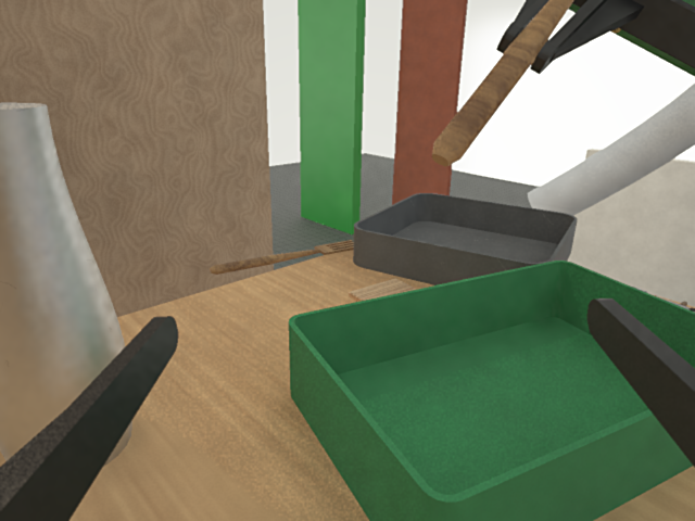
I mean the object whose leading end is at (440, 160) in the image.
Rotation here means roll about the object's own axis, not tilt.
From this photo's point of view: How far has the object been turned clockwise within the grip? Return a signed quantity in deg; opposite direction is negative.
-14.4
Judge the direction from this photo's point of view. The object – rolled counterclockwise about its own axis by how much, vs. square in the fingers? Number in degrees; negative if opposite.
14.4
